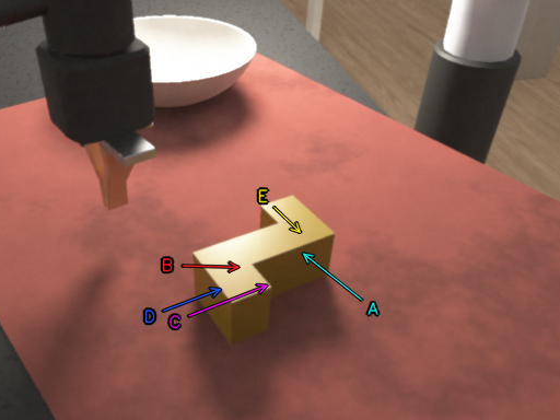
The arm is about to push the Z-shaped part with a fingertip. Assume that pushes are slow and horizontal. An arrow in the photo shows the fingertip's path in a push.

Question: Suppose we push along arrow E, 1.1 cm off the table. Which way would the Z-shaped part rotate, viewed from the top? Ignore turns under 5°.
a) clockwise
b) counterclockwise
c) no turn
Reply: a
